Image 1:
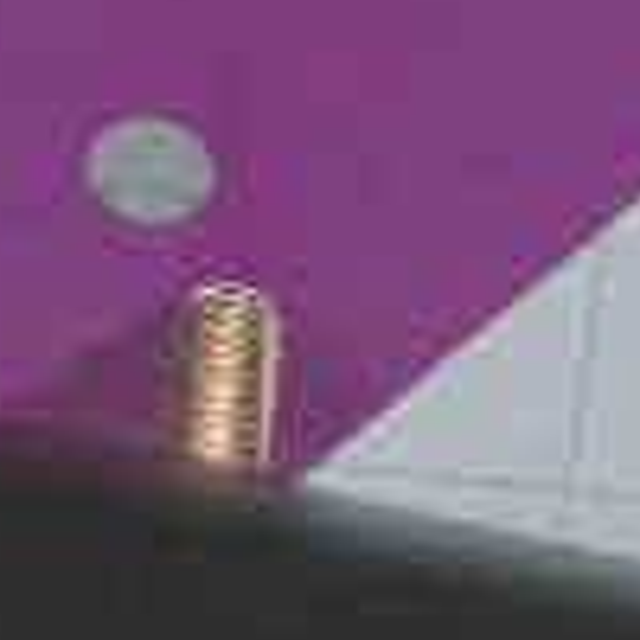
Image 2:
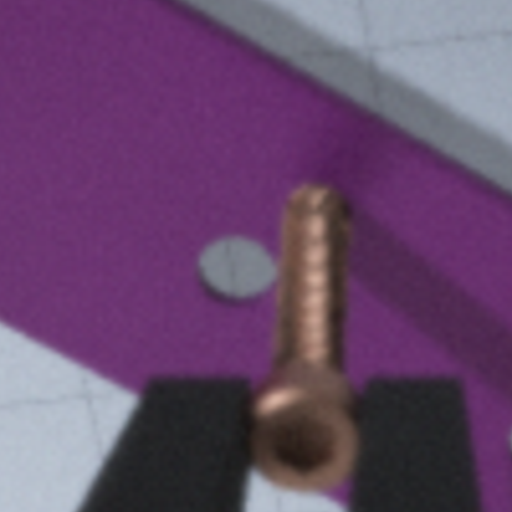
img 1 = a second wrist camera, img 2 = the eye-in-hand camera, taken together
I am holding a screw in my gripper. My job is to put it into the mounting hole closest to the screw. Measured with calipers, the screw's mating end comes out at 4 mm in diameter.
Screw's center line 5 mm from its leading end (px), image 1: (220, 393)
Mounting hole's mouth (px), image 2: (236, 273)
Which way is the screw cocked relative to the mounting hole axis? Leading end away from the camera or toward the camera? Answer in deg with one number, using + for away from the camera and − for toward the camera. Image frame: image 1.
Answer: -3
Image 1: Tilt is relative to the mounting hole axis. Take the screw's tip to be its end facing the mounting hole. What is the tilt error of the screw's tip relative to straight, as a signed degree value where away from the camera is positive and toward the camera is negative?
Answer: -3°
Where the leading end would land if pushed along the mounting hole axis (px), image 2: (317, 210)
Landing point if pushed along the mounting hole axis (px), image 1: (230, 323)
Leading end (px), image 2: (317, 212)
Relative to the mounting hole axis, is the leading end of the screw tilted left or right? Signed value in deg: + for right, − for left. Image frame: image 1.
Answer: 0
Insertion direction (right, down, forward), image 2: [0.00, -0.47, 0.88]
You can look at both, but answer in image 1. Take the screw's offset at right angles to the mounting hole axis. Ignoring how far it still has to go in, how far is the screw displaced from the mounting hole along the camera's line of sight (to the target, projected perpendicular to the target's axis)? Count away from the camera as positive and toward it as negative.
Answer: +5 mm
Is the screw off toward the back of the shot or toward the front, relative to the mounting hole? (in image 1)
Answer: Toward the back
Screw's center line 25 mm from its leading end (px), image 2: (305, 430)
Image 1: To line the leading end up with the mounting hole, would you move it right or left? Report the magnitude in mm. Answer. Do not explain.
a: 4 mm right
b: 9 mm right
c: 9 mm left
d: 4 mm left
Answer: d
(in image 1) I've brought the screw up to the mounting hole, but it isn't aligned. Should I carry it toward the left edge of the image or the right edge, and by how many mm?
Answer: The left edge, 4 mm
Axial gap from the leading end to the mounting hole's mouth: 0 mm
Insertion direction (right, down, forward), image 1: [0.00, -0.47, 0.88]
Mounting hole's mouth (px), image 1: (148, 179)
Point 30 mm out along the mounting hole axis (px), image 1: (70, 586)
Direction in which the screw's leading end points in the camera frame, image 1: [0.01, -0.51, 0.86]
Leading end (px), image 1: (230, 326)
